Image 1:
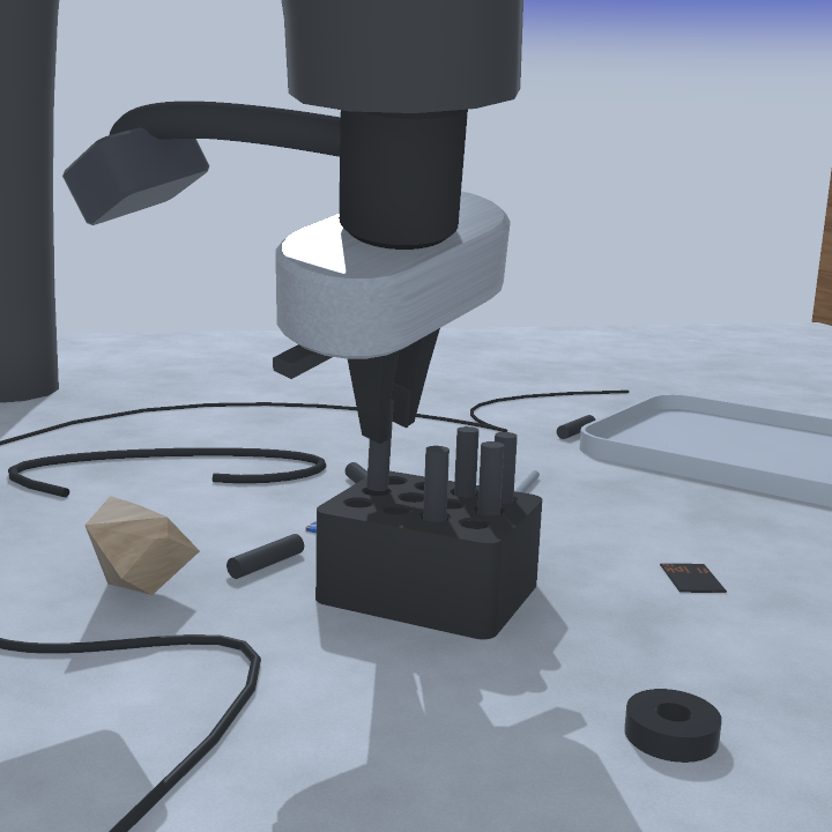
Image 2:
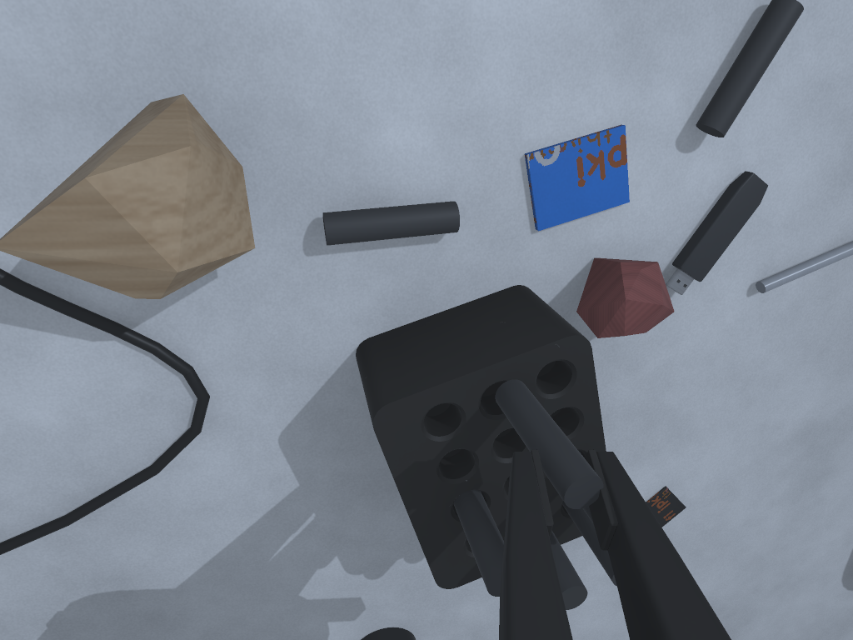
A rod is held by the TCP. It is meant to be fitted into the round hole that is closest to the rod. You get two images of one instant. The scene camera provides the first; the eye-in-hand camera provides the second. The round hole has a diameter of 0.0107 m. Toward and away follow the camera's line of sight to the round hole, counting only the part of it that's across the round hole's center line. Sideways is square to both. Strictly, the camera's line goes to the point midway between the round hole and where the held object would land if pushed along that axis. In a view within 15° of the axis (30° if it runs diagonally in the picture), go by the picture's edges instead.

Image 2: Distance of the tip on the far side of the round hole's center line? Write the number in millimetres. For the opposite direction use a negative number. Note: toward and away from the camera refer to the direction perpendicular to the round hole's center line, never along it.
0
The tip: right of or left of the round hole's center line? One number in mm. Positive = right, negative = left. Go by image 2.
3
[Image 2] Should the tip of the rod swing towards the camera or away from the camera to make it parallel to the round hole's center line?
away
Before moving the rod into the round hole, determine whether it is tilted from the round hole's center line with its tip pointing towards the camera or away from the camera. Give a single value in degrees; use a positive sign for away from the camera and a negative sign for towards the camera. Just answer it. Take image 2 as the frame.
-2
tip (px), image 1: (377, 487)
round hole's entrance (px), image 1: (376, 491)
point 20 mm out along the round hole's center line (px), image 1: (377, 444)
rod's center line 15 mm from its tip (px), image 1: (379, 453)
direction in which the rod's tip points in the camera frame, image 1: [-0.07, 0.97, 0.24]
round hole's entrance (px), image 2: (500, 400)
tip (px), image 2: (510, 393)
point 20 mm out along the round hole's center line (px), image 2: (530, 446)
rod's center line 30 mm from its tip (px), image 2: (565, 467)
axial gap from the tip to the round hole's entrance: 0 mm
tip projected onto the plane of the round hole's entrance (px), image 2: (510, 393)
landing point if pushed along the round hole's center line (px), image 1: (377, 488)
